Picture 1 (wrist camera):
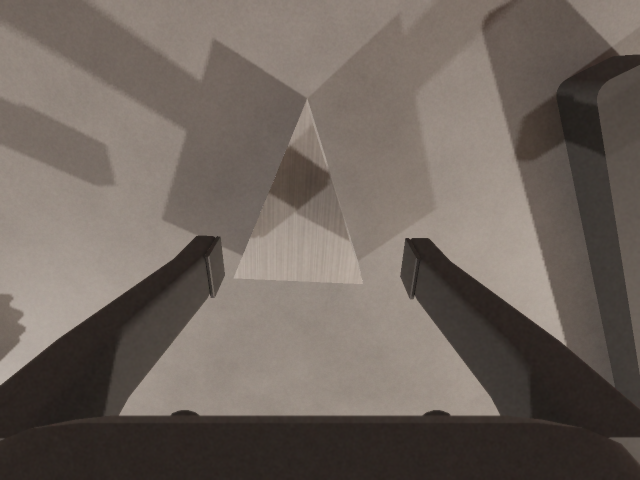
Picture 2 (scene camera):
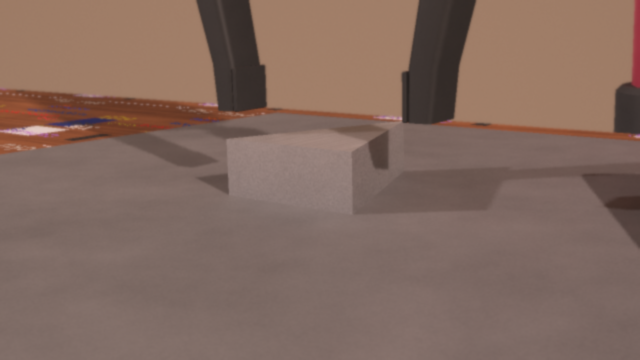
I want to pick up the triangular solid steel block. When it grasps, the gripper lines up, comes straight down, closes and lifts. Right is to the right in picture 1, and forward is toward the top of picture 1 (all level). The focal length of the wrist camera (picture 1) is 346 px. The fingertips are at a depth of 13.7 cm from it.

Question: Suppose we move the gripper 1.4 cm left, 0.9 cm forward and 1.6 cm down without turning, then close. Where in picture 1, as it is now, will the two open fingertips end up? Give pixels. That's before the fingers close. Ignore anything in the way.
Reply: (197, 220) and (363, 222)

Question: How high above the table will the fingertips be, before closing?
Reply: 1.4 cm

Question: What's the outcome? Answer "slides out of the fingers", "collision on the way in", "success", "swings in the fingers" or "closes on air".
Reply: success

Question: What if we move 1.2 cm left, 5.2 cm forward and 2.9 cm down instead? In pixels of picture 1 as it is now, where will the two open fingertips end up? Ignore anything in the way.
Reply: (194, 108) and (369, 111)

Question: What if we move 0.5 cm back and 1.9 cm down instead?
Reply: (234, 246) and (391, 247)

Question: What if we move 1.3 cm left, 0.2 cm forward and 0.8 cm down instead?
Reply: (196, 243) and (367, 244)

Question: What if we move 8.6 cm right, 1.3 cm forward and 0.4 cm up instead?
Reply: (450, 227) and (637, 229)

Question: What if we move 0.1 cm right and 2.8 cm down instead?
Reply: (239, 227) and (390, 229)

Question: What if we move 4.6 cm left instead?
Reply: (105, 256) and (286, 258)

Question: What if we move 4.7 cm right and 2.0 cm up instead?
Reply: (345, 282) and (549, 283)

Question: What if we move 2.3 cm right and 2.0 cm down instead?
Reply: (284, 235) and (442, 236)
